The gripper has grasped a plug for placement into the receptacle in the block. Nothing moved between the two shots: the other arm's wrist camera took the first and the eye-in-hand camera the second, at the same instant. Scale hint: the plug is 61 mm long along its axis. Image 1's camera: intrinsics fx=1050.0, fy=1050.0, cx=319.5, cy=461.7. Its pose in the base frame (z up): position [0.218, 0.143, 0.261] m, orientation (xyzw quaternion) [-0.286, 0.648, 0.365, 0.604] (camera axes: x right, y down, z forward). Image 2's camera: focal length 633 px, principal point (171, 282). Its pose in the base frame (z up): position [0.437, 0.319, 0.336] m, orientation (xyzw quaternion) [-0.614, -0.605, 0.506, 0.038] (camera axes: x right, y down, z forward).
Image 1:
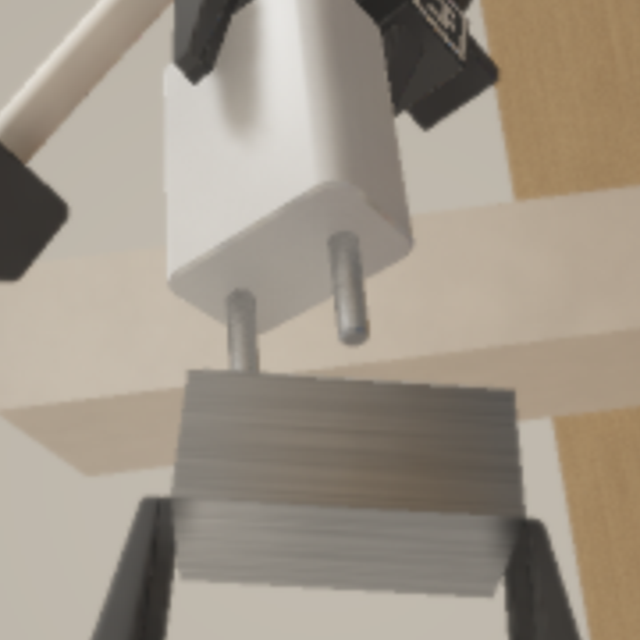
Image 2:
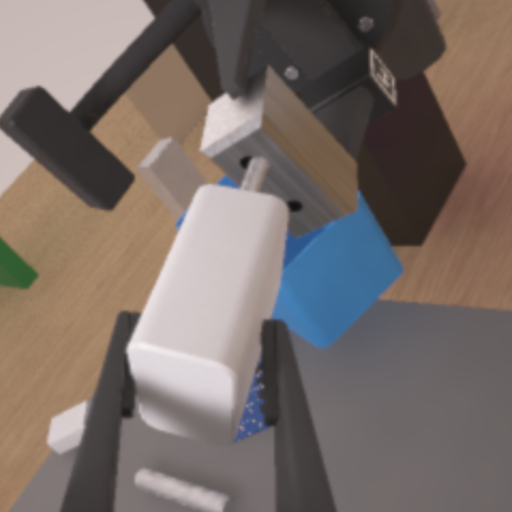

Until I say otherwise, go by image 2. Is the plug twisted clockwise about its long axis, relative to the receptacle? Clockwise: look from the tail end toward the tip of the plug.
Yes
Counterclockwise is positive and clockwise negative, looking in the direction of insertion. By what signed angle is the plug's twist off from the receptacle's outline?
-41.1°
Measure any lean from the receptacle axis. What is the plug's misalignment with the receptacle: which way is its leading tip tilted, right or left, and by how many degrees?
Right, 9.4 degrees
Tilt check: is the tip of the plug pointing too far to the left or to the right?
right
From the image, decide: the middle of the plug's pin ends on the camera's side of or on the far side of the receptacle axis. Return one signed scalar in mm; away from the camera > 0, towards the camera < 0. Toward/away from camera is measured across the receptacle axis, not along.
-4
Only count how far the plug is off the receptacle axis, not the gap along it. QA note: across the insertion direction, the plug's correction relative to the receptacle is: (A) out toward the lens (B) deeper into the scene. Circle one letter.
B
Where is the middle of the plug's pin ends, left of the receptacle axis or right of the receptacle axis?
Left
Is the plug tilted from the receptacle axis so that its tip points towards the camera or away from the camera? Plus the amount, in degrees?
Away, 1.0 degrees
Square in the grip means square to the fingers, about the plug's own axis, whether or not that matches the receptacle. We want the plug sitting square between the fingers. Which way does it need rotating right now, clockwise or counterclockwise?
It needs rotating clockwise, by 5.7°.
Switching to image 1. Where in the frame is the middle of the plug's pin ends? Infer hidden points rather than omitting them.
(298, 367)
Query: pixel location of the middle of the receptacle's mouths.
(333, 408)
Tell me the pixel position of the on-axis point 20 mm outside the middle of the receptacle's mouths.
(337, 297)
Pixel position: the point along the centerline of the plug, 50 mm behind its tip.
(275, 103)
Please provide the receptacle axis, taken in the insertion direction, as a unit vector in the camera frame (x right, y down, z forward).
[-0.03, 0.82, -0.57]
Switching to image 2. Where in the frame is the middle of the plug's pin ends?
(258, 192)
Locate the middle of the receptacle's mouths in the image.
(271, 185)
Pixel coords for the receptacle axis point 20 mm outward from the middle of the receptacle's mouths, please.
(266, 243)
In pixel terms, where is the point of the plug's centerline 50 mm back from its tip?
(199, 355)
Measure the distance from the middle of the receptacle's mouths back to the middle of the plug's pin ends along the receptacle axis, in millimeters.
7 mm
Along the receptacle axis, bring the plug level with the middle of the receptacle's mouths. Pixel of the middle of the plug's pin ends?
(260, 173)
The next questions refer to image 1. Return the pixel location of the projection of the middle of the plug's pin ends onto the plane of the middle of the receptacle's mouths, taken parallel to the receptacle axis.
(296, 406)
